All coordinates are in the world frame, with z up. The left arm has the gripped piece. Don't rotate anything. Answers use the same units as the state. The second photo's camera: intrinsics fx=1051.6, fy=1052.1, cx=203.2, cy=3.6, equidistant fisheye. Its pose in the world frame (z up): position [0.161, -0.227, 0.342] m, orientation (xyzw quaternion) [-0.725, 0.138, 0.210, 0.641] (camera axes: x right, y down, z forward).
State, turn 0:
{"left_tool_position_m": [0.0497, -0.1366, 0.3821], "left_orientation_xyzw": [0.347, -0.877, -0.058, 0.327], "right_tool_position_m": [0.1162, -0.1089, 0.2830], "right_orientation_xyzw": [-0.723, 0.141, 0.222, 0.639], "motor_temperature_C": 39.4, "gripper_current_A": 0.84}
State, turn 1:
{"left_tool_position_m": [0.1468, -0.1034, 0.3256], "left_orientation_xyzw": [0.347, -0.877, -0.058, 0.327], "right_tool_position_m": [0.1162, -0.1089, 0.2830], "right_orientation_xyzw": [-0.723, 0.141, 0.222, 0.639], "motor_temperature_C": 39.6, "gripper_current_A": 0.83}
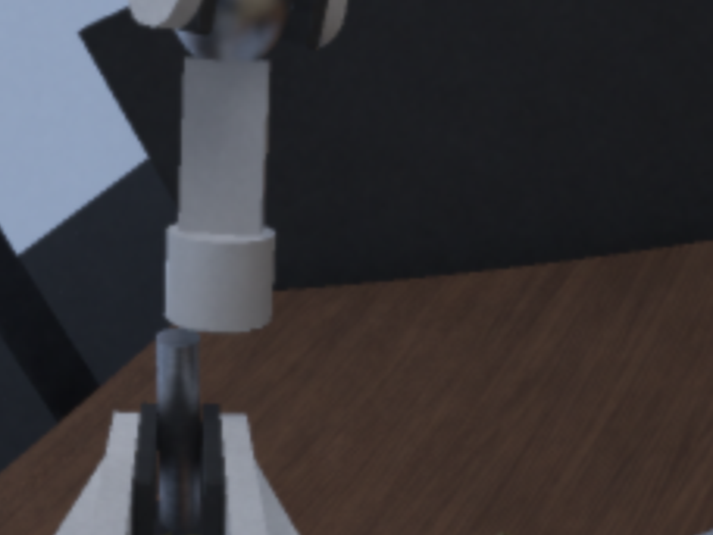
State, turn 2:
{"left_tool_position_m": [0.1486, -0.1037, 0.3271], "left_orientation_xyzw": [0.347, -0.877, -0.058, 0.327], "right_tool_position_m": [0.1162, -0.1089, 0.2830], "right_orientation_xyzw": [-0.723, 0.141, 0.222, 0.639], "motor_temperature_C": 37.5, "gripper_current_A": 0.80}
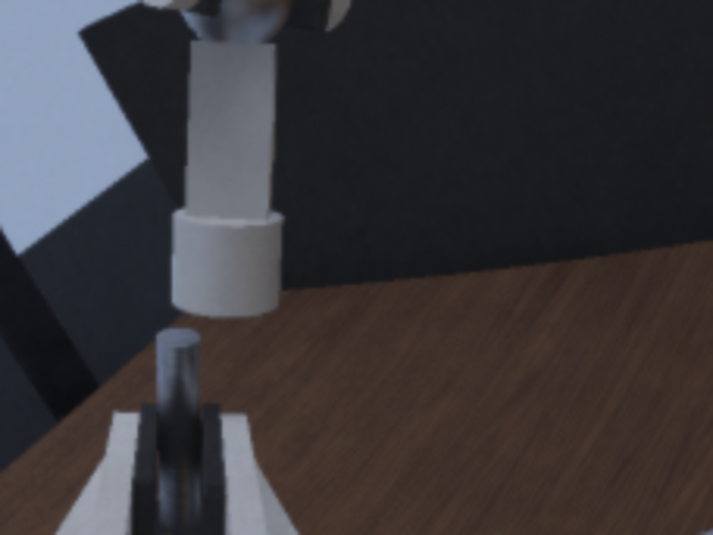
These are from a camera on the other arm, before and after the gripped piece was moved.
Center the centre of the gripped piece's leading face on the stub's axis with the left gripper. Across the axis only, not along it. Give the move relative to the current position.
[-0.0048, -0.0030, 0.0026]

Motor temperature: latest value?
37.5 C
